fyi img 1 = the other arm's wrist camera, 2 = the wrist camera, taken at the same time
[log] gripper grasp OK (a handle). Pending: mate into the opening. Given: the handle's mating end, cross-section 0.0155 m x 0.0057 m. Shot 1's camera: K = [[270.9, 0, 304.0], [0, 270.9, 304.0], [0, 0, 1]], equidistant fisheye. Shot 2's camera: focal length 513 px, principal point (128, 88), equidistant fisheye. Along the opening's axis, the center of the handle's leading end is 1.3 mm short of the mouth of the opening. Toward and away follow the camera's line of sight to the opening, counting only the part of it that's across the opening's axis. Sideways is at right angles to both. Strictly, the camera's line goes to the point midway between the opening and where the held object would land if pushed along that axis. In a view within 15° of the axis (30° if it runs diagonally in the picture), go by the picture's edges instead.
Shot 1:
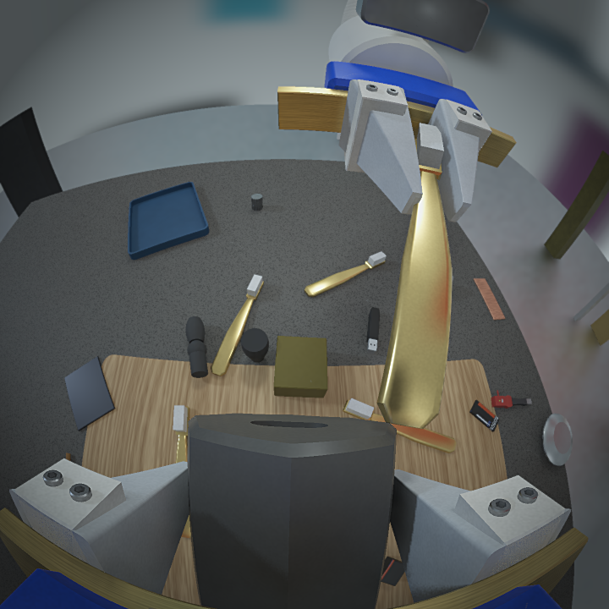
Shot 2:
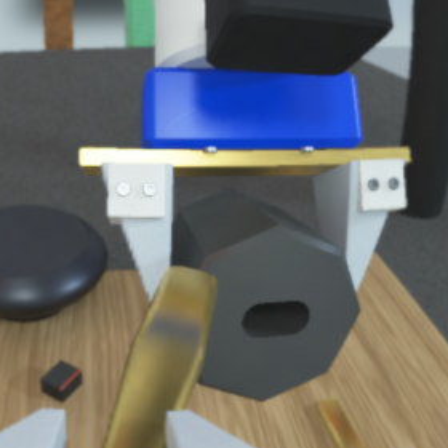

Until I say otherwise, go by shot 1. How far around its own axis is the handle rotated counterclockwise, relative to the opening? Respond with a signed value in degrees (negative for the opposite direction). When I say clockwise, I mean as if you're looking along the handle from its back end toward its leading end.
-10
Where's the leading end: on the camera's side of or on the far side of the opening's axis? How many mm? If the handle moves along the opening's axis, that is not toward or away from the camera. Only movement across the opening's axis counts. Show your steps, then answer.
Shot 1: leading end at (404, 425), opening at (289, 424)
Shot 2: leading end at (192, 274), opening at (276, 319)
Let g be the gap along the axis, d the offset away from shot 1's camera, and s the offset to the right in shot 1
s ≈ 29.0 mm
In shot 1 it looks -0.9 mm out along the axis: 0.99 g + 0.13 d - 0.02 s = -0.9
In shot 2 it looks -11.6 mm across the axis (right is positive): -0.73 d - 0.68 s = -11.6
Solving: g = 1.1 mm, d = -11.1 mm
Answer: 11.1 mm to the camera's side
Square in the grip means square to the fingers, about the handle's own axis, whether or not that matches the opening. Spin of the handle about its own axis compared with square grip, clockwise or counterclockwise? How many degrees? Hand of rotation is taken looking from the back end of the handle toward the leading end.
10° clockwise
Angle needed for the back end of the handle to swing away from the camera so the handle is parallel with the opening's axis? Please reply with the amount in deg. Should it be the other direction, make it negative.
-8
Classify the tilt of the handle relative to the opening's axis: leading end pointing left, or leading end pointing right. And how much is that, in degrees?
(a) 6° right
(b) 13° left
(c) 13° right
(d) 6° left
b
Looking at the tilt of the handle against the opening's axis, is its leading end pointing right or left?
left
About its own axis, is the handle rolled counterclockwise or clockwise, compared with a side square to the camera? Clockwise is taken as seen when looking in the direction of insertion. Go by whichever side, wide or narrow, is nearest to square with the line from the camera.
counterclockwise
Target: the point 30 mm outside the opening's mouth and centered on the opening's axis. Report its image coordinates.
(293, 319)
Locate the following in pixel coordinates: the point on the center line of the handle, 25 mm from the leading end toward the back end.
(421, 327)
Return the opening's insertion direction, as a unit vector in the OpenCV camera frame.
[-0.03, 0.95, -0.31]
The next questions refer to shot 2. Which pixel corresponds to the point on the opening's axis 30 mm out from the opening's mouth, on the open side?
(310, 365)
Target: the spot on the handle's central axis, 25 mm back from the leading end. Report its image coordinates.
(179, 315)
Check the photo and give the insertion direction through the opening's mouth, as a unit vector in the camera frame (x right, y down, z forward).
[-0.02, 0.03, 1.00]
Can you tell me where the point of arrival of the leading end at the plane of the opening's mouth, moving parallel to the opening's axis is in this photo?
(191, 273)
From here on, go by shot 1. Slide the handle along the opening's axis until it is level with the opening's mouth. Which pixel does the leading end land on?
(404, 431)
